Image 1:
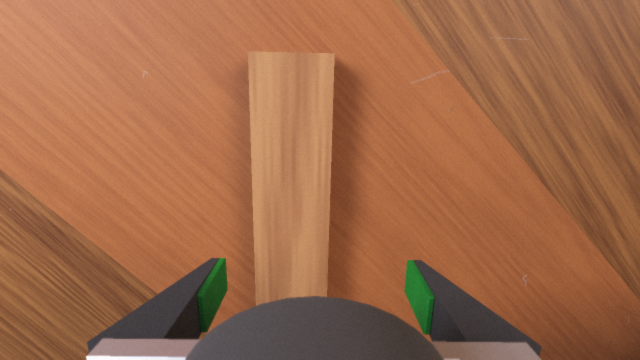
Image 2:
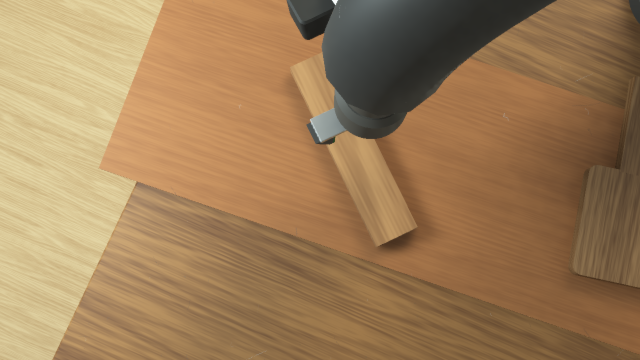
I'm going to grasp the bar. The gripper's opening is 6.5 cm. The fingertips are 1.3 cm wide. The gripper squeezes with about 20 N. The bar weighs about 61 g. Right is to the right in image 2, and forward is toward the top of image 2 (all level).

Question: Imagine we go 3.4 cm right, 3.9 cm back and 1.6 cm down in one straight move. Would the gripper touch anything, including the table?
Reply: No.
